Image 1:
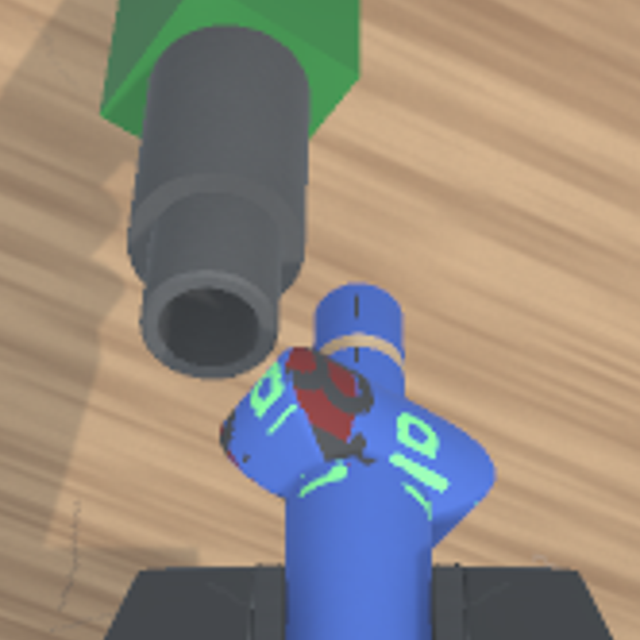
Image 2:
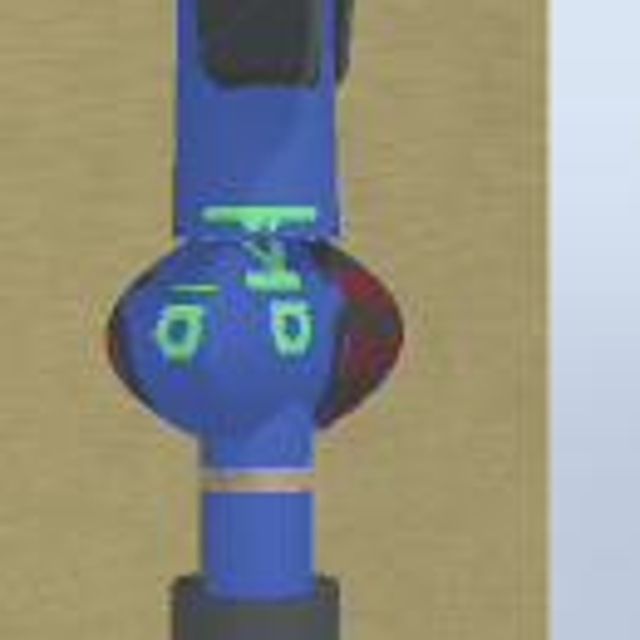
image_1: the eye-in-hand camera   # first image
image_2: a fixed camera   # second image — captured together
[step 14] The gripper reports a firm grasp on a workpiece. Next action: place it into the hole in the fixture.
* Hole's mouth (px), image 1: [209, 329]

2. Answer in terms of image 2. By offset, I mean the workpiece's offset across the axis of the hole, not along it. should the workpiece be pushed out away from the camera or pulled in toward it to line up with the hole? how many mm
pushed out away from the camera, 12.6 mm
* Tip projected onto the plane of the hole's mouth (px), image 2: [256, 594]
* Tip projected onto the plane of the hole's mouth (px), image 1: [358, 315]
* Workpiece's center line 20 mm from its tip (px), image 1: [358, 478]

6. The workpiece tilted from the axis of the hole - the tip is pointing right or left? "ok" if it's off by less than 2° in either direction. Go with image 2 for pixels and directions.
ok
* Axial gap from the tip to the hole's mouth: 0.1 mm
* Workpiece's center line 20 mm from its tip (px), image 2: [255, 293]
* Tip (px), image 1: [358, 317]
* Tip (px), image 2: [256, 592]
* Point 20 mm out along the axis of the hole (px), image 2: [254, 290]
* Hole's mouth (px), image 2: [255, 577]
